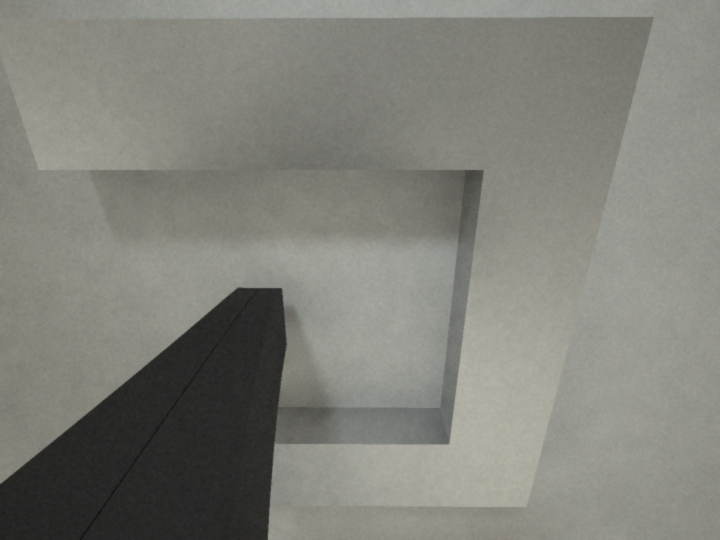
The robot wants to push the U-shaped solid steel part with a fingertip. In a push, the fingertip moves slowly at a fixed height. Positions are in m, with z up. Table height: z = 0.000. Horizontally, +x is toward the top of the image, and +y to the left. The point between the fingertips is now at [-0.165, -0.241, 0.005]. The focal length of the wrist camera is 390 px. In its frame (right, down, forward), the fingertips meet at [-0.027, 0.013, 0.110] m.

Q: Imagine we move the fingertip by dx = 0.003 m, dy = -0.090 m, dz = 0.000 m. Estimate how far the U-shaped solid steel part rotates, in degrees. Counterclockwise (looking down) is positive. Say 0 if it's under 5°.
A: 0

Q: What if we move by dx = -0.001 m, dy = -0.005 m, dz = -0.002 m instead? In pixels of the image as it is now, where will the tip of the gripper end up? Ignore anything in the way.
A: [281, 314]
